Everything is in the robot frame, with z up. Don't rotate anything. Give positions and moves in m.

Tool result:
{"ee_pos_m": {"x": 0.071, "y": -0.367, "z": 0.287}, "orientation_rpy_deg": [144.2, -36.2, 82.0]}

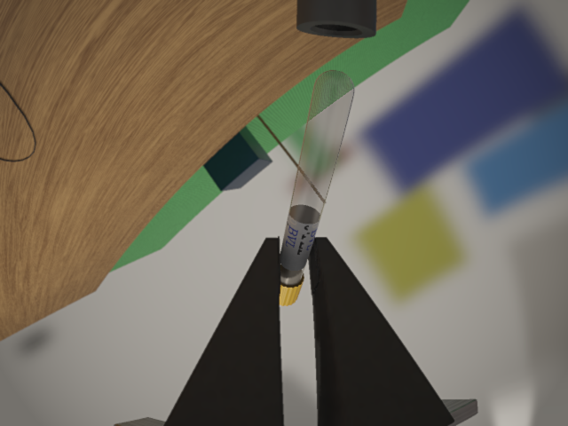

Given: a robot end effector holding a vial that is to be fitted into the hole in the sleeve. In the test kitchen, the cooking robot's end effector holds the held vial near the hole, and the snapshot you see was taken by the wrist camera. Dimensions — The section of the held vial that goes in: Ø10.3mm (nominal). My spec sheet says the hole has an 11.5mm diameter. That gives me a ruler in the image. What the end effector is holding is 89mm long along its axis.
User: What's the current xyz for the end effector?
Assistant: {"x": 0.071, "y": -0.367, "z": 0.287}

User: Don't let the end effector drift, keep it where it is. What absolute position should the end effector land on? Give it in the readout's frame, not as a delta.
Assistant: {"x": 0.071, "y": -0.367, "z": 0.287}

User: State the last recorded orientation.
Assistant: [144.2, -36.2, 82.0]
